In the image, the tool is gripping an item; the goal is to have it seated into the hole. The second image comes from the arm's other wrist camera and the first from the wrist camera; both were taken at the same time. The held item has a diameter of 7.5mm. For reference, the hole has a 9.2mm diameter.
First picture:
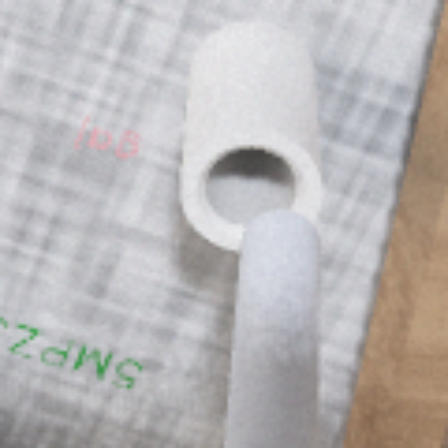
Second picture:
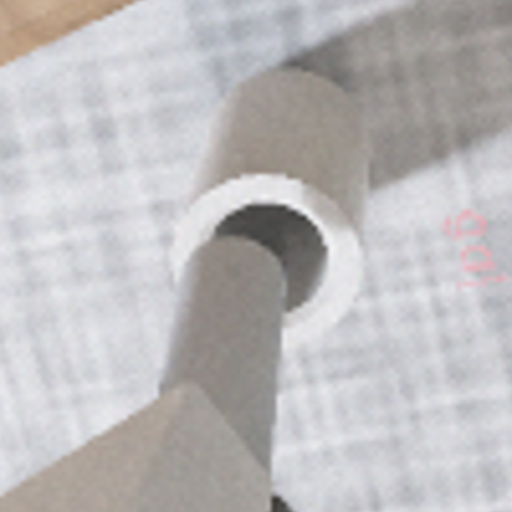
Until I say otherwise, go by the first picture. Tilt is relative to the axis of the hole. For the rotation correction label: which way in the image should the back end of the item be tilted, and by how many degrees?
Right, 2°

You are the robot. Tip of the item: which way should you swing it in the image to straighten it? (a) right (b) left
b

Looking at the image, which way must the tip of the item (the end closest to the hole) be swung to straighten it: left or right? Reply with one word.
left

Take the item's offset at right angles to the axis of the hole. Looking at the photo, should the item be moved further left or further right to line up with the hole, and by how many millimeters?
Further left, 2.8 mm
